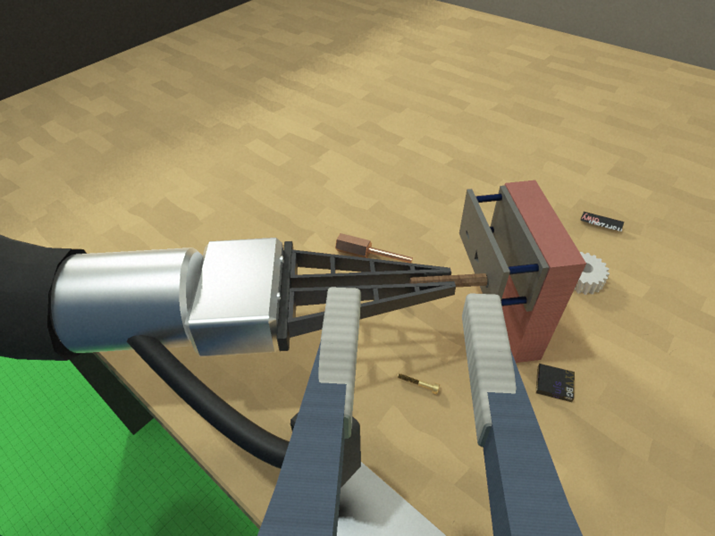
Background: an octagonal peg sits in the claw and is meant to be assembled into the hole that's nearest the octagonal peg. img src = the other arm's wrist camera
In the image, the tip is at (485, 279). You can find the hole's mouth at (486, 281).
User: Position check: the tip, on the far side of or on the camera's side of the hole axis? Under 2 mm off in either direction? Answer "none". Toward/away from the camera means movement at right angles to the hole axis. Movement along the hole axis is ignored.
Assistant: none
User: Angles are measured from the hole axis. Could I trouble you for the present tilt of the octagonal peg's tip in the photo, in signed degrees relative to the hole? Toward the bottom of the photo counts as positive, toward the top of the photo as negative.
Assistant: +3°
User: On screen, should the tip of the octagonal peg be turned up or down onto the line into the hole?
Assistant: up
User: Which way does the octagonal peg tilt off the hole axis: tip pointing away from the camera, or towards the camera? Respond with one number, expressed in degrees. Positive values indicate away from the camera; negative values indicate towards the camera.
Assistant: -2
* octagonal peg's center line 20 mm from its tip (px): (455, 281)
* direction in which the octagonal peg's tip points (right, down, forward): [1.00, -0.06, 0.02]
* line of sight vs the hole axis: 72°
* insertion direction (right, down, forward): [0.99, -0.11, 0.05]
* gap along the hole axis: 0.4 mm
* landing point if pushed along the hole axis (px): (486, 279)
